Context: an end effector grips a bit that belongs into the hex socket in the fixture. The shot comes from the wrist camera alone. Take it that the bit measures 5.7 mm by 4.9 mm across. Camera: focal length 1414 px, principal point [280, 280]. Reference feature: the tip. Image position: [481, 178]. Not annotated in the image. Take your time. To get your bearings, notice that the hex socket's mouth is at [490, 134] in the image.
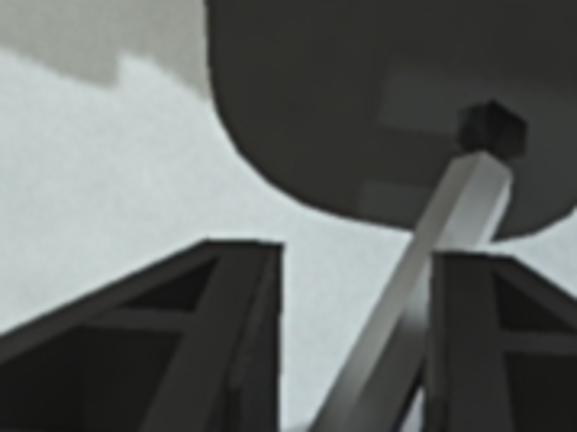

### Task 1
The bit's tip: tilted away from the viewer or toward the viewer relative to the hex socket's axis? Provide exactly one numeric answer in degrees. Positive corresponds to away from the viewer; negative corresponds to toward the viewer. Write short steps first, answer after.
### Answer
If it were straight, the bit would be seen about 36° from end-on
It's seen about 35° from end-on
Its tail end leans 36 - 35 = 1° toward the viewer, so its tip points away from the viewer
Final answer: 1
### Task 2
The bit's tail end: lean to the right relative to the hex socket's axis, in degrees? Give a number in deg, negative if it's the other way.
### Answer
-2
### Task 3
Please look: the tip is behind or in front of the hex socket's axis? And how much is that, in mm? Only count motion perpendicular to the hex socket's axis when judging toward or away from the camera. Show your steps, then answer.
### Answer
Tip at [481, 178], hex socket at [490, 134]
Gap along the axis ≈ 1.7 mm
Pushed straight in, it lands at [486, 167]
Its miss has a component of 31.5 px away from the viewer
Scale that way ≈ 9.96 px/mm
Offset = 31.5 / 9.96 = 3.2 mm
Final answer: 3.2 mm behind
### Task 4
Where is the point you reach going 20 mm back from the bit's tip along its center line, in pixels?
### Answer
[410, 321]
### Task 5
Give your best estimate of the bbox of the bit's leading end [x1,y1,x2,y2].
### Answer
[451, 150, 512, 205]
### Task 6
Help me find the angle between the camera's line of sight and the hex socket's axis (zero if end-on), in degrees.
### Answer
35
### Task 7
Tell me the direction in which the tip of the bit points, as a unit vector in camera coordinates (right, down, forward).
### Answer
[0.36, -0.57, 0.74]
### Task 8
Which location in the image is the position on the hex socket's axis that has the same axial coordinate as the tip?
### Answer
[485, 145]
